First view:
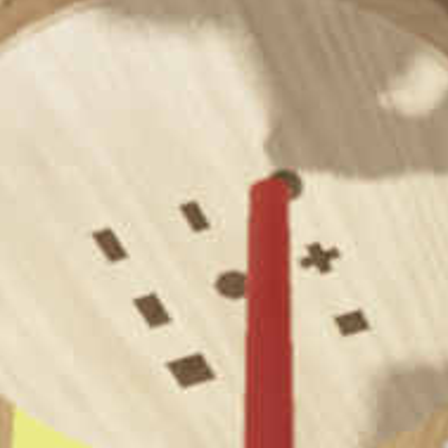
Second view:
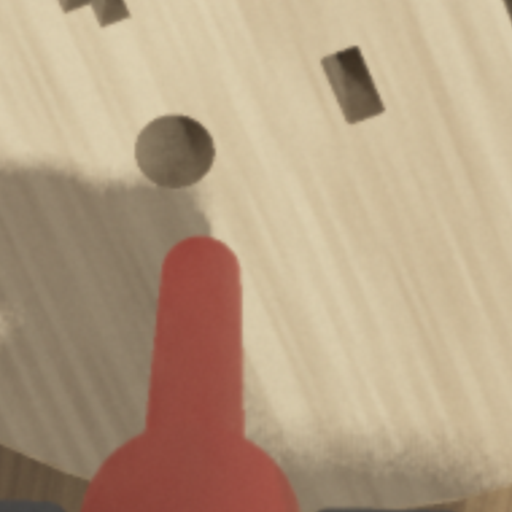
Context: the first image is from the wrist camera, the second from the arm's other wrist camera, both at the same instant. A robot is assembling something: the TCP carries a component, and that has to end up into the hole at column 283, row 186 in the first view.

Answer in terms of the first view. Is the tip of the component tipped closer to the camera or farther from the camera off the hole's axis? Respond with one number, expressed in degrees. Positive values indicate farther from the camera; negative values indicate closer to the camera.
-11
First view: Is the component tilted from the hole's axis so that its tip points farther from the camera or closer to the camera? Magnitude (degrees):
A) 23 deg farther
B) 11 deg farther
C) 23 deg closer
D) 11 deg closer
D
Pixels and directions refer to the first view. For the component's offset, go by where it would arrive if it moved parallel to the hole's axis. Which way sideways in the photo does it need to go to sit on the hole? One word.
right
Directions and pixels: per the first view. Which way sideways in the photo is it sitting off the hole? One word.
left
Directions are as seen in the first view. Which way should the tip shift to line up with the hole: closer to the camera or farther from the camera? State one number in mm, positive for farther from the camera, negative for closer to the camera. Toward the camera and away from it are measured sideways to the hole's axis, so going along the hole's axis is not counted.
7.4
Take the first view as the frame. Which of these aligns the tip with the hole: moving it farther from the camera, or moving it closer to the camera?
farther
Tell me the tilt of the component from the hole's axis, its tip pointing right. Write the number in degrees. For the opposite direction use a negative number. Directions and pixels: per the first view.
0
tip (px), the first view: (268, 192)
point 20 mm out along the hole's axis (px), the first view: (284, 249)
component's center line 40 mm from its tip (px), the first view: (268, 377)
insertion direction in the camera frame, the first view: [0.03, -0.56, 0.83]
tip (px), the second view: (201, 275)
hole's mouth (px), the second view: (174, 151)
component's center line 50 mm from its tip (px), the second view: (192, 483)
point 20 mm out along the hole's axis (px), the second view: (170, 245)
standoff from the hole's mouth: 12.2 mm
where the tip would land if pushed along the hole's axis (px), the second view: (202, 216)
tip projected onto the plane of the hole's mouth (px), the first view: (269, 156)
